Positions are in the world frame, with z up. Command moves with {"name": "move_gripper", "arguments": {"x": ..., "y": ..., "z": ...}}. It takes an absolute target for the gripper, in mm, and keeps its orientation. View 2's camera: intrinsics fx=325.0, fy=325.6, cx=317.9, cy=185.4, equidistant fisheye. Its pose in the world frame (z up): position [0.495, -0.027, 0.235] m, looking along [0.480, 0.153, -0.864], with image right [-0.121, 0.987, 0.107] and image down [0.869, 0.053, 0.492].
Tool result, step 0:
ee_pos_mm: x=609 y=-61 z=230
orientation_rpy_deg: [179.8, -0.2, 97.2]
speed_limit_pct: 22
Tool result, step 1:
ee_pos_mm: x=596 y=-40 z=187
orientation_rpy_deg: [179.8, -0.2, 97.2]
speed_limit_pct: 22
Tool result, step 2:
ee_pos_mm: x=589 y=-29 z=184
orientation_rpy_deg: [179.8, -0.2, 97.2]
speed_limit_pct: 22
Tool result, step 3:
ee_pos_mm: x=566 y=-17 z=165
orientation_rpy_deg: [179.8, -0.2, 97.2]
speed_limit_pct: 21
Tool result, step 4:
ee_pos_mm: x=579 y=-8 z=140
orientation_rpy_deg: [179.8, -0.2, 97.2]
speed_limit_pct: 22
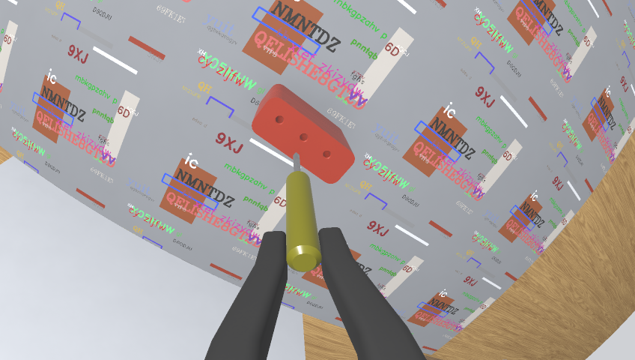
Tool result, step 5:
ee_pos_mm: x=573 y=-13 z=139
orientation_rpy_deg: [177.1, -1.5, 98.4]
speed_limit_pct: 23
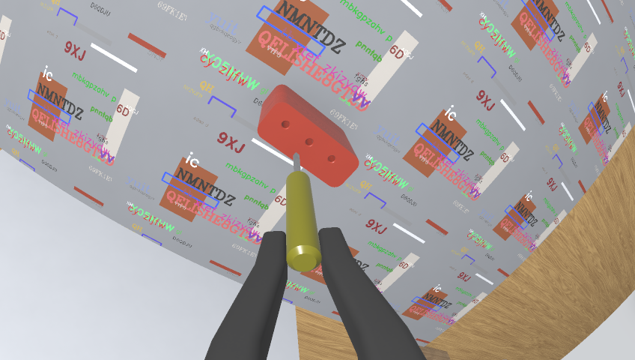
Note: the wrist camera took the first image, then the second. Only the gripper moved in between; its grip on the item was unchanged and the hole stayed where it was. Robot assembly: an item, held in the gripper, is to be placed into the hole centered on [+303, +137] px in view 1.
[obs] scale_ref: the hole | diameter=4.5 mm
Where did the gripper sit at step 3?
x=566 y=-17 z=165
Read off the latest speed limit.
23%
